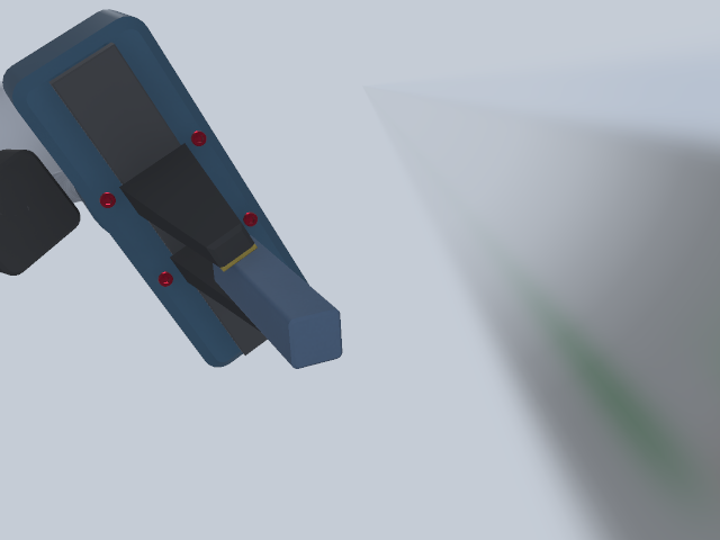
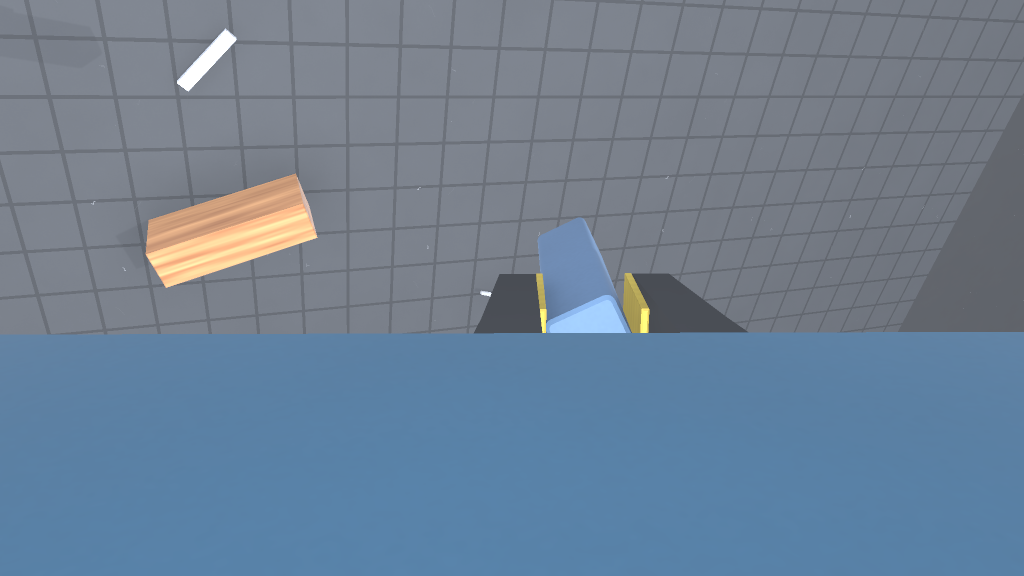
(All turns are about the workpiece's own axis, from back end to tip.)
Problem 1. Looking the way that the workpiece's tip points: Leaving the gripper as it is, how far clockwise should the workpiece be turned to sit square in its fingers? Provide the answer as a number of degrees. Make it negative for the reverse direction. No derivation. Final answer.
26

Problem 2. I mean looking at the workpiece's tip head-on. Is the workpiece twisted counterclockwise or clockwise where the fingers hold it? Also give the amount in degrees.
clockwise, 26°

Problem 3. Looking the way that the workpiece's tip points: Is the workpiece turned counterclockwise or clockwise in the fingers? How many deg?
counterclockwise, 26°

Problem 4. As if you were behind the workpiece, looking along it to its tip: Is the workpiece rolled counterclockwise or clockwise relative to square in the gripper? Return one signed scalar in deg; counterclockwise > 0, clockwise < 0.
26

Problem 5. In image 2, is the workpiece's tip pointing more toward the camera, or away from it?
away
